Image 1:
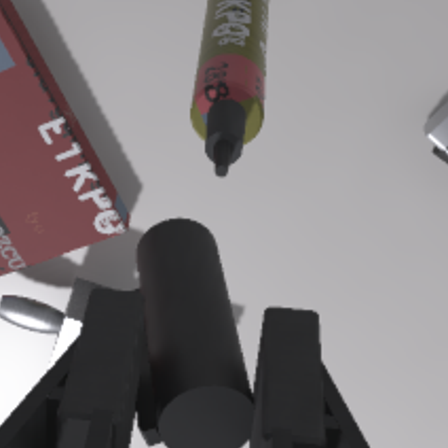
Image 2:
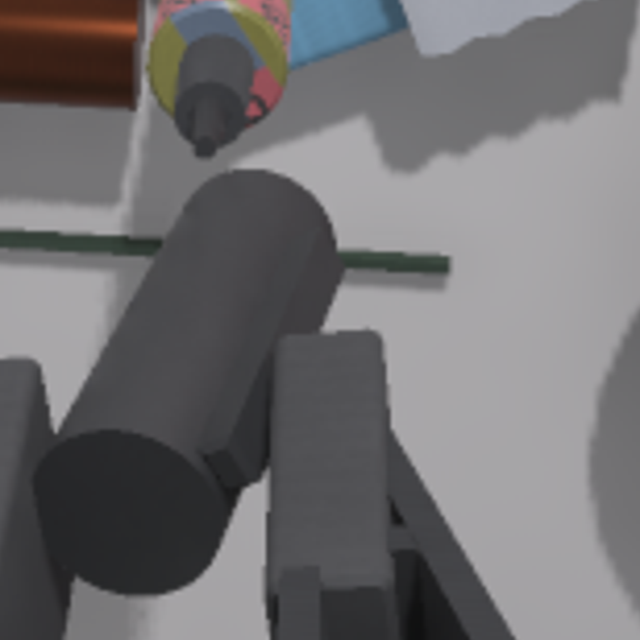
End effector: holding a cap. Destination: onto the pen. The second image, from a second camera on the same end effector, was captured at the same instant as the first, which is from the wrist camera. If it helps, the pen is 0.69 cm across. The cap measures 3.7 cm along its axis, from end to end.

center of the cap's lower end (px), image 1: (176, 252)
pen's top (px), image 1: (221, 171)
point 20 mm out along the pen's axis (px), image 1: (214, 240)
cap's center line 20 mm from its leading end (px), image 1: (191, 336)
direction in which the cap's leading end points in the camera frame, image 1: [-0.12, -0.62, 0.77]
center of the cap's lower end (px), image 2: (257, 240)
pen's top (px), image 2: (205, 148)
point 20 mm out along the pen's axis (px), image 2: (190, 247)
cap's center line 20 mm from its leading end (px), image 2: (193, 373)
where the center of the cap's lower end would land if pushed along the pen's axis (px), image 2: (267, 129)
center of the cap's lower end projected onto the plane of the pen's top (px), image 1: (188, 174)
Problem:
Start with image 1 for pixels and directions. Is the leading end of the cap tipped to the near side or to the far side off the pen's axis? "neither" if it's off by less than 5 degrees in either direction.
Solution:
neither
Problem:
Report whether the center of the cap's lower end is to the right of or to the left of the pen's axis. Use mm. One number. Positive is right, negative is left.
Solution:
-5.3
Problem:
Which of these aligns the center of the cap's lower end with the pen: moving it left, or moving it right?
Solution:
right
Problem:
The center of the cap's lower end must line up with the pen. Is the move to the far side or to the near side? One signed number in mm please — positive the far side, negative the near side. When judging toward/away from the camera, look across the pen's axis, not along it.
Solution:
-1.3
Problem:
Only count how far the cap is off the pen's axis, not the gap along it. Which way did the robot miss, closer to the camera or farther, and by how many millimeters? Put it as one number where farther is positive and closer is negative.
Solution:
+1.3 mm
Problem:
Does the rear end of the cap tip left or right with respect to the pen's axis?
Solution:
right
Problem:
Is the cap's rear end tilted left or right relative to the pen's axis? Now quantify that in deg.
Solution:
right, 10 degrees
